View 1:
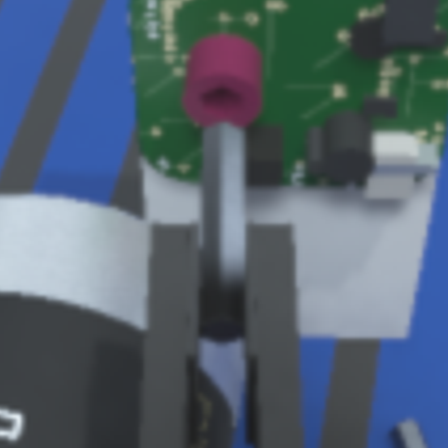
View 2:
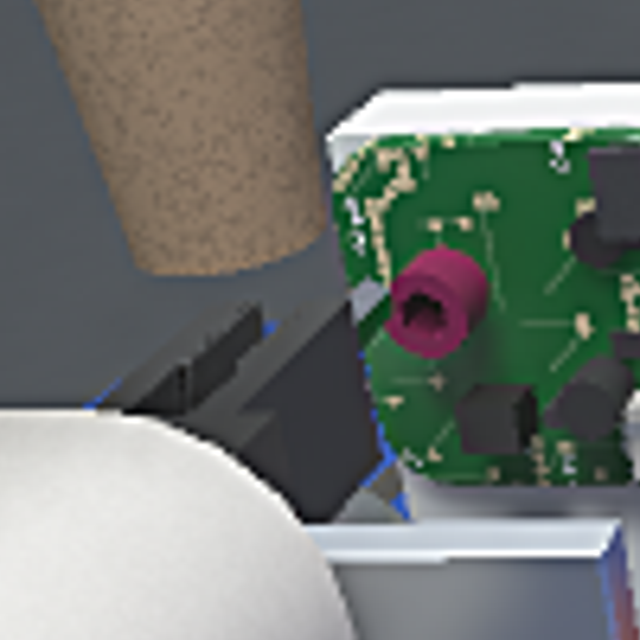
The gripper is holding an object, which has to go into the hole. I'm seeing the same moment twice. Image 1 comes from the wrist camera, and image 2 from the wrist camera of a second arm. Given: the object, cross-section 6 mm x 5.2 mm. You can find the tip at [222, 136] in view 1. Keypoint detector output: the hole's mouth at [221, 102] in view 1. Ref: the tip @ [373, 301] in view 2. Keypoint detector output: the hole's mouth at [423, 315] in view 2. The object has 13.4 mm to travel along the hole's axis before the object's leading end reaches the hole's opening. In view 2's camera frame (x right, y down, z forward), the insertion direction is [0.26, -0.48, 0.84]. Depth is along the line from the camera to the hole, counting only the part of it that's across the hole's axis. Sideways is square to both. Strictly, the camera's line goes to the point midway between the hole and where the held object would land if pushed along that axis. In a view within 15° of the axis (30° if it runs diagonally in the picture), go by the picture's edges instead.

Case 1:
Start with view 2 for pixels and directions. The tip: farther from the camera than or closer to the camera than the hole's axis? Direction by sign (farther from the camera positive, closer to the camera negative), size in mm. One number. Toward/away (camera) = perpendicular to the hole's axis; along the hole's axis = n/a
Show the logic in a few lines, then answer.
View 2: tip at [373, 301], hole at [423, 315]
View 1: tip at [222, 136], hole at [221, 102]
Let g be the gap along the axis, d the offset away from view 2's camera, and s the offset downward in view 2
s ≈ -5.2 mm
In view 2 it looks 2.9 mm out along the axis: 0.54 g + 0.84 d + 0.01 s = 2.9
In view 1 it looks 0.4 mm across the axis (right is positive): -0.75 d + 0.66 s = 0.4
Solving: g = 13.4 mm, d = -5.1 mm
Answer: -5.1
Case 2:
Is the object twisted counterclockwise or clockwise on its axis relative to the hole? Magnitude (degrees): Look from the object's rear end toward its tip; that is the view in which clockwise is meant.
Can't tell exactly from this view: somewhere between 20° clockwise and 8° counterclockwise. I'd look again from closer, or from another side.
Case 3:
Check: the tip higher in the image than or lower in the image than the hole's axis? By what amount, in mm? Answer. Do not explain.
Higher, 5.2 mm
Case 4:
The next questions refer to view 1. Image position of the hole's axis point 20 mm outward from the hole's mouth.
[214, 211]
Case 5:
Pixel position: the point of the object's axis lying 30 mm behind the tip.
[222, 324]
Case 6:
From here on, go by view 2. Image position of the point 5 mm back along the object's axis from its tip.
[357, 317]
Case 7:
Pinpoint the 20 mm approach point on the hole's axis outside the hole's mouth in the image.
[356, 383]
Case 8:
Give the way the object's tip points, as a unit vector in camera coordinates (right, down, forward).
[0.22, -0.46, 0.86]
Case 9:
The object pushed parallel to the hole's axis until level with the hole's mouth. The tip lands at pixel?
[417, 259]
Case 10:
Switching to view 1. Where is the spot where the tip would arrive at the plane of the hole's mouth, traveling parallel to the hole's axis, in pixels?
[227, 65]
